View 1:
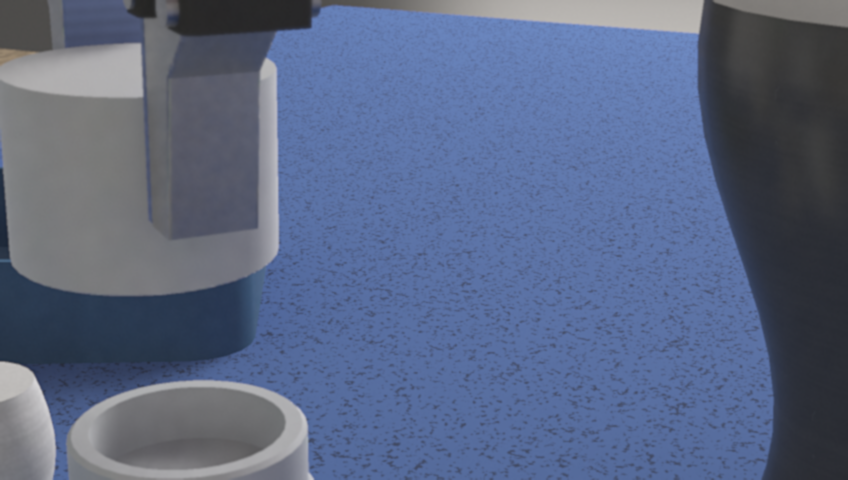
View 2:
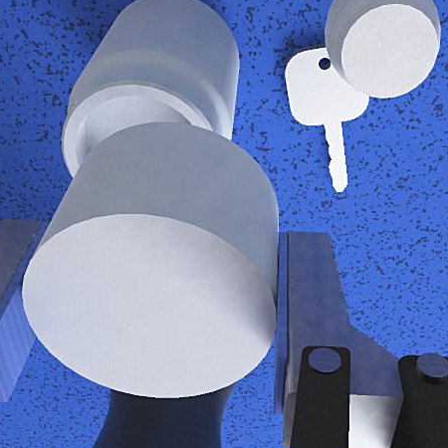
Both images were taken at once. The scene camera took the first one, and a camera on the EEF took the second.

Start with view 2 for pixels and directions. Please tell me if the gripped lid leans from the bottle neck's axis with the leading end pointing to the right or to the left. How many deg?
Right, 1.0°
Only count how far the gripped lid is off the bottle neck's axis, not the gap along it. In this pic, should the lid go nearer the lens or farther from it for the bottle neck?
Farther
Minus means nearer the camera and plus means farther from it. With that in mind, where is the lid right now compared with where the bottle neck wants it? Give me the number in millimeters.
-5 mm
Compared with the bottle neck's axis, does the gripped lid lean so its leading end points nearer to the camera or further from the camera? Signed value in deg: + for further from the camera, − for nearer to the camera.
-0.6
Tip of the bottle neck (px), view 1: (188, 425)
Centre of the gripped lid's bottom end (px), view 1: (146, 250)
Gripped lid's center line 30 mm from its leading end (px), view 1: (138, 68)
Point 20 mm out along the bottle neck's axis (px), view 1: (182, 309)
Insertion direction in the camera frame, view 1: [-0.01, 0.95, 0.30]
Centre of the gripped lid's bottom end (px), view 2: (176, 215)
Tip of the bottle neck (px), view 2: (140, 156)
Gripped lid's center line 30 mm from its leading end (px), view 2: (150, 317)
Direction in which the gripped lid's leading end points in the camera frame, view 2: [0.04, -0.62, 0.79]
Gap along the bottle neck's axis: 27 mm
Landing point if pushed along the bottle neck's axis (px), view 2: (189, 152)
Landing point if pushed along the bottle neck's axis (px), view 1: (155, 400)
